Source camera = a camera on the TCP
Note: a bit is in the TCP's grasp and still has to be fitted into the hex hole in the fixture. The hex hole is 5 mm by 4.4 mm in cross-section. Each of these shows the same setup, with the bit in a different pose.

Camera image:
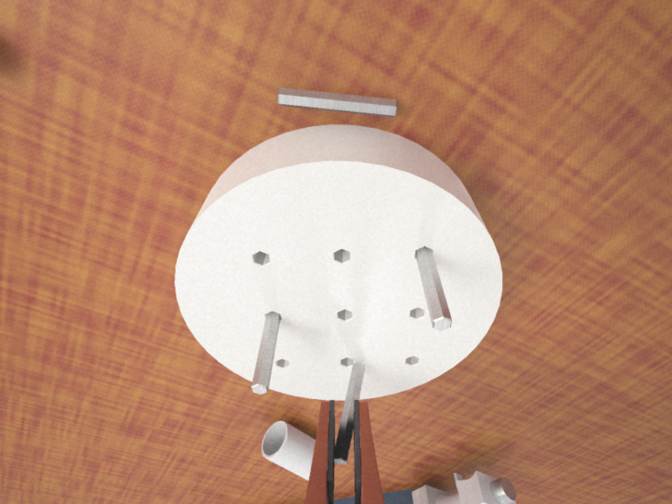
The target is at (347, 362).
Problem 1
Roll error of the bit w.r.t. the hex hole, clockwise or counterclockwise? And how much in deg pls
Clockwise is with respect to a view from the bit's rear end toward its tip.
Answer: Clockwise, 2°
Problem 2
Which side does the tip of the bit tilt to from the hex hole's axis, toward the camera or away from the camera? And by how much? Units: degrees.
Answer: Toward, 6°
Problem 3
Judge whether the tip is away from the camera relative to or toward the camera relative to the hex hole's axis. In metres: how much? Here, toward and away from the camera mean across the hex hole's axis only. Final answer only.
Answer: 0.0000 m
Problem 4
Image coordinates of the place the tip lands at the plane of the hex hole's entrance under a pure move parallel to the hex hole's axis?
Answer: (358, 362)

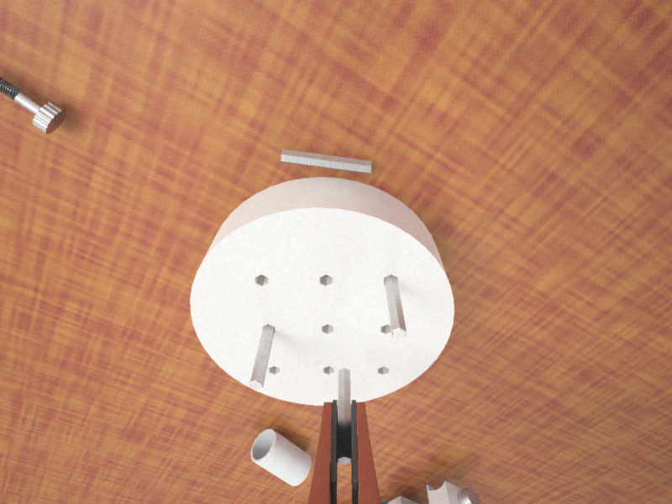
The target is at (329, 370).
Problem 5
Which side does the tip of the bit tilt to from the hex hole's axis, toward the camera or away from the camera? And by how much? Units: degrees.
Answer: 0°
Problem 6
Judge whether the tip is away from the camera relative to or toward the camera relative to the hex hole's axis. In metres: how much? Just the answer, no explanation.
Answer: Toward, 0.0196 m
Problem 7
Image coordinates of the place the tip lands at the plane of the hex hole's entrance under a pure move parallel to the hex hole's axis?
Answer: (344, 336)

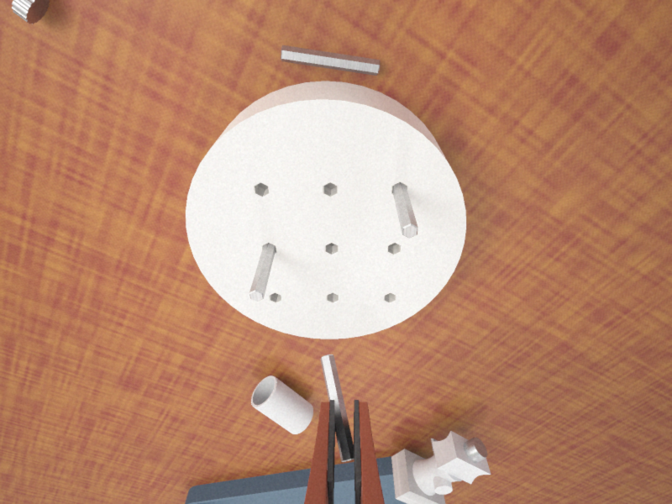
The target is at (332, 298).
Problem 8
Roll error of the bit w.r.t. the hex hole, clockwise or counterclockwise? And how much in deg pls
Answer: Clockwise, 10°
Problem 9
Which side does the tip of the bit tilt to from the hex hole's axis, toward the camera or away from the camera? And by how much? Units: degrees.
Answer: Toward, 28°
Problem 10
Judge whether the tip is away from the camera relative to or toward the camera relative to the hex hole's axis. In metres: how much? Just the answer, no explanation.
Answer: 0.0000 m
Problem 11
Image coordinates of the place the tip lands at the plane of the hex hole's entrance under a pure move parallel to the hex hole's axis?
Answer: (329, 298)
